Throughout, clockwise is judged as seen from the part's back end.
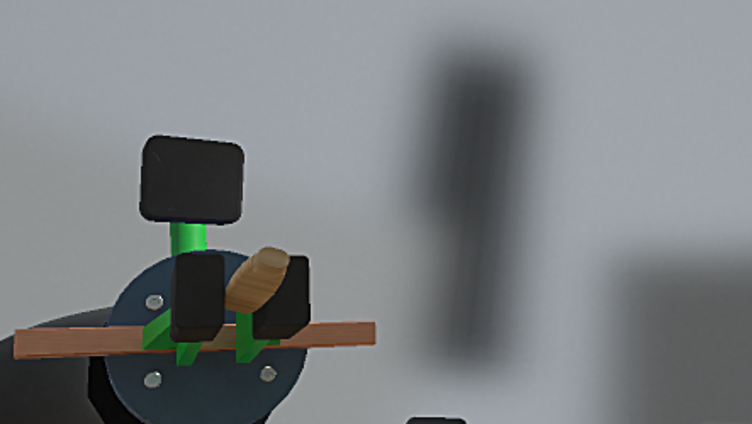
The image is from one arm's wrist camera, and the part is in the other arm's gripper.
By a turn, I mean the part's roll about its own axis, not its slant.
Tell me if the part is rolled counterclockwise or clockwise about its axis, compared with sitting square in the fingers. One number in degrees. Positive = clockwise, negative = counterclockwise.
-15
